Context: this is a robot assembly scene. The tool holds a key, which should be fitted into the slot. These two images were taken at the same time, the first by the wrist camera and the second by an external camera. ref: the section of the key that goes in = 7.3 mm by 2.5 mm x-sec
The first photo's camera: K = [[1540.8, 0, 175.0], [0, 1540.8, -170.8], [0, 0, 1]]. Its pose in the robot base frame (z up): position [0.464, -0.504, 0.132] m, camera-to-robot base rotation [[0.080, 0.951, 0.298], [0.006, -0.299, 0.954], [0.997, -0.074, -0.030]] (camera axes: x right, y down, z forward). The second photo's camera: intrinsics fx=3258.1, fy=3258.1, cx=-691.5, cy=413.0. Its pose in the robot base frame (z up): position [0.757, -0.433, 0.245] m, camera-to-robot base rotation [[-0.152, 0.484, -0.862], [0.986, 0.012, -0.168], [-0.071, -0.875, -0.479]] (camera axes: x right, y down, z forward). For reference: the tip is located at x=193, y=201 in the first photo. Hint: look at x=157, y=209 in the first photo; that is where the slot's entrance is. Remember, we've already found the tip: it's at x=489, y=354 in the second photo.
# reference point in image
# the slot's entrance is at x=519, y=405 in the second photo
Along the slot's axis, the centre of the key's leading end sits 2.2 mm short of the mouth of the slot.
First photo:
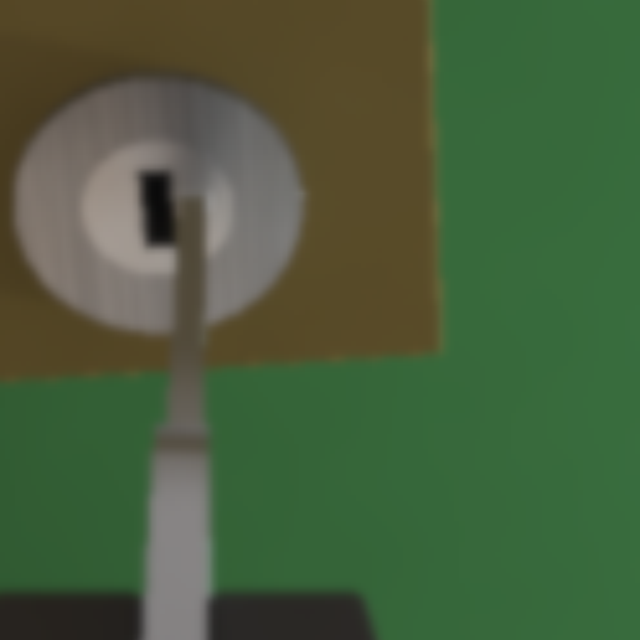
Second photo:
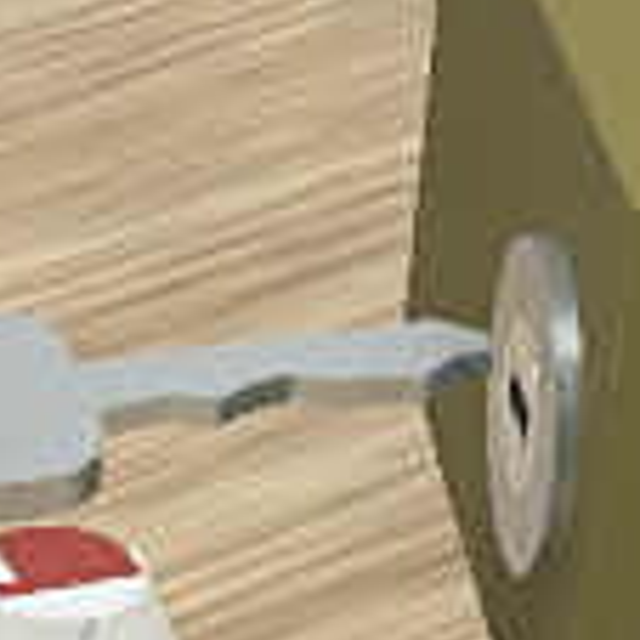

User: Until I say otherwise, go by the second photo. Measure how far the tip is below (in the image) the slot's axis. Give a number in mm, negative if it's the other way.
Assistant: -3.7
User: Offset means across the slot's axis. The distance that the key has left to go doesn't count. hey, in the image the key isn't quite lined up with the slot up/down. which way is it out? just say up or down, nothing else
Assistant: up
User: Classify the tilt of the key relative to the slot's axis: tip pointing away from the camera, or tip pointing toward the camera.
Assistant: Away
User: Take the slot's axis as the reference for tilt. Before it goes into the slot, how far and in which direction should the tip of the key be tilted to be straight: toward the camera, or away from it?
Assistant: 9° toward the camera
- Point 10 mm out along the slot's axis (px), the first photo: x=155, y=274
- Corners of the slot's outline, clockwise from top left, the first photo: x=137, y=170, x=171, y=168, x=178, y=246, x=144, y=248
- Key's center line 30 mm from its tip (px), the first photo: x=183, y=502
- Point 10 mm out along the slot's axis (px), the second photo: x=378, y=403
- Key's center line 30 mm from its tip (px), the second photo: x=84, y=402
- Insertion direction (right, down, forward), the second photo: [0.99, 0.01, -0.17]
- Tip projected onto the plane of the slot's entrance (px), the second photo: x=520, y=354
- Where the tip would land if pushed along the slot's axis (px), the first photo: x=193, y=188
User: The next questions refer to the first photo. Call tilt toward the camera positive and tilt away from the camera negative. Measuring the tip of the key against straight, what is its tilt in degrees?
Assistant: +11°
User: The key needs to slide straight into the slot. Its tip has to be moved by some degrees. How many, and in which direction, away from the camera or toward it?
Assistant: 11 degrees, away from the camera.
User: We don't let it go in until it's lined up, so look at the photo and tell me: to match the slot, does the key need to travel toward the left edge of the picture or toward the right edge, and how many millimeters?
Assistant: Toward the left edge, 3.1 mm
